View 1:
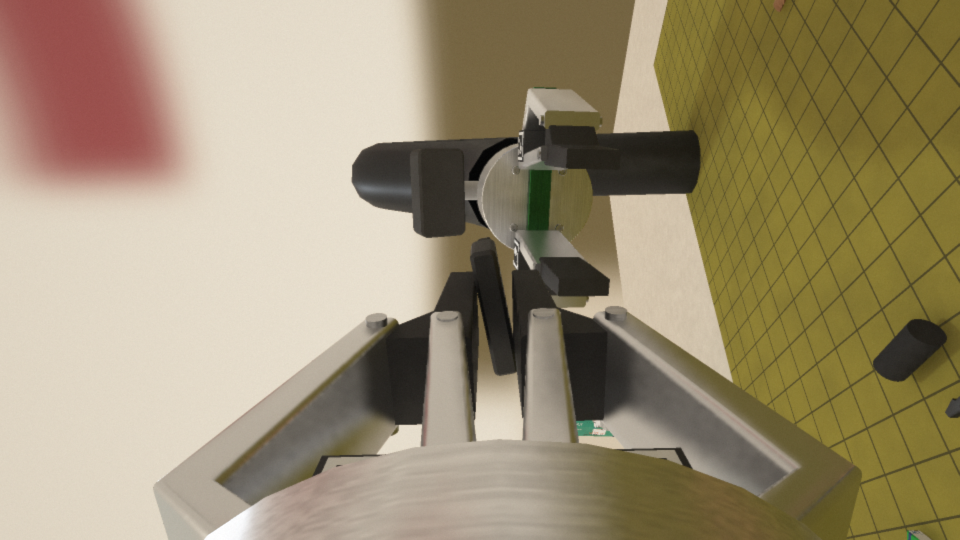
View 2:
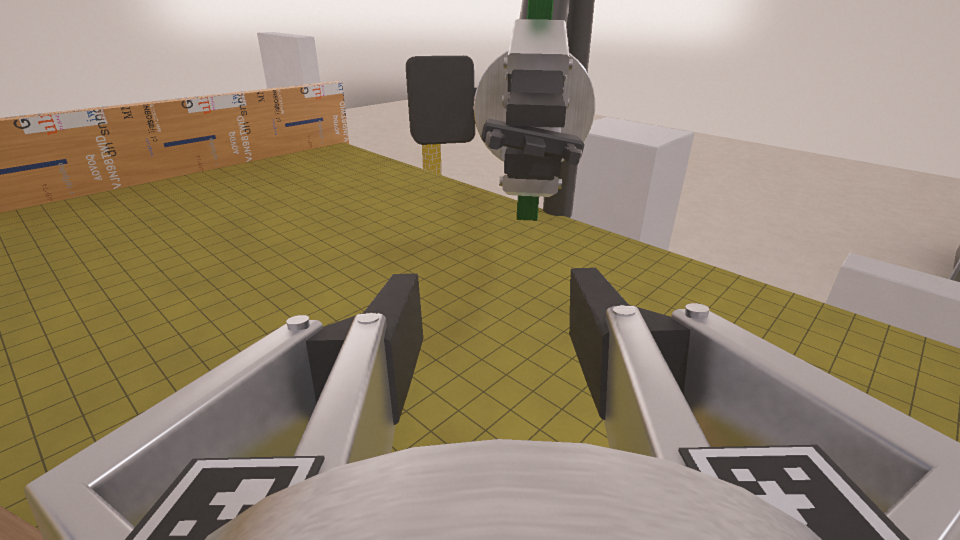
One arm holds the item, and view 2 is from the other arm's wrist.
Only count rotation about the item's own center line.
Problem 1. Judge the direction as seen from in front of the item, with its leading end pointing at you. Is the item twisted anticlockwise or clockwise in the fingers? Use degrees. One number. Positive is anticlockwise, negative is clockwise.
-9.0
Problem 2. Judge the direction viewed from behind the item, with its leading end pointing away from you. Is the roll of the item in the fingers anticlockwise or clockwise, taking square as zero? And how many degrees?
Anticlockwise, 9.0°
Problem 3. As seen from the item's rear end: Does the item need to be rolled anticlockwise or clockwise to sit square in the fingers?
Clockwise
